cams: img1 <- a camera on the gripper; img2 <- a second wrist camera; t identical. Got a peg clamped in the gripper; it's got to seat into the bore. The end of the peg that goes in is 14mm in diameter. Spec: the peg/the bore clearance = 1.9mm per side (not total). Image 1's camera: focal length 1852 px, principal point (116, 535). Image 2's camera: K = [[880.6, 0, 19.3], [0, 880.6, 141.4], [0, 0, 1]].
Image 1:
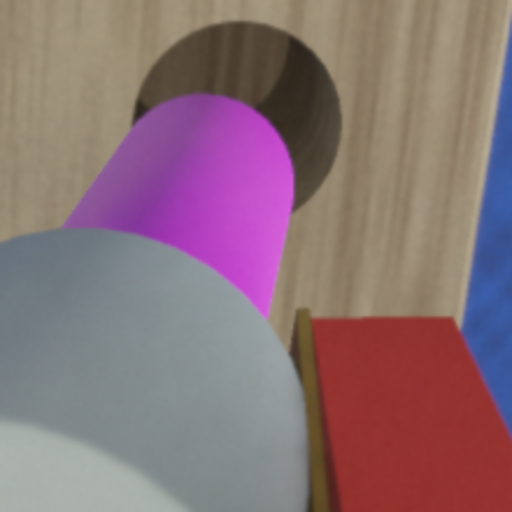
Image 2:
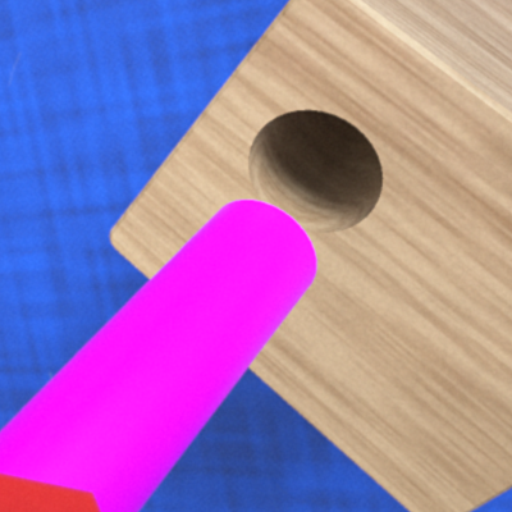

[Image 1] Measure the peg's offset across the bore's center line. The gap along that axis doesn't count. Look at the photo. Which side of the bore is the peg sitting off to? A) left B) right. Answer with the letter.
A
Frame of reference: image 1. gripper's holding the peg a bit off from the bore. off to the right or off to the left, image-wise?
to the left
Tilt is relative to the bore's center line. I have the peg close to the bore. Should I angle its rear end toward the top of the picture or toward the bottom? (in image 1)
Bottom
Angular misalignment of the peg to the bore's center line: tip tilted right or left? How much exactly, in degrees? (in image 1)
9 deg right
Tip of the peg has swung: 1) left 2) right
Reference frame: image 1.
2
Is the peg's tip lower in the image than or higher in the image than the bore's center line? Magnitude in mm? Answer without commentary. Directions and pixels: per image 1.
0.8 mm lower
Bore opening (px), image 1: (236, 128)
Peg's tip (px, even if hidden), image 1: (203, 184)
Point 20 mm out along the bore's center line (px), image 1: (259, 188)
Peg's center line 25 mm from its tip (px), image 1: (168, 263)
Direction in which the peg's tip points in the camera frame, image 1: [0.13, -0.38, 0.92]
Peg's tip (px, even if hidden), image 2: (264, 246)
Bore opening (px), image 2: (312, 172)
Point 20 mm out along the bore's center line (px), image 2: (264, 236)
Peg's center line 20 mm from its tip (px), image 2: (182, 340)
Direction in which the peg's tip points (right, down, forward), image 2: [0.62, -0.43, 0.65]
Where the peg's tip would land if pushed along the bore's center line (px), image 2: (301, 196)
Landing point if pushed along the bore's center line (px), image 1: (190, 138)
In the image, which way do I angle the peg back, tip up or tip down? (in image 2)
Tip down
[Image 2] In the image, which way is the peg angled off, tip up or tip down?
Tip up
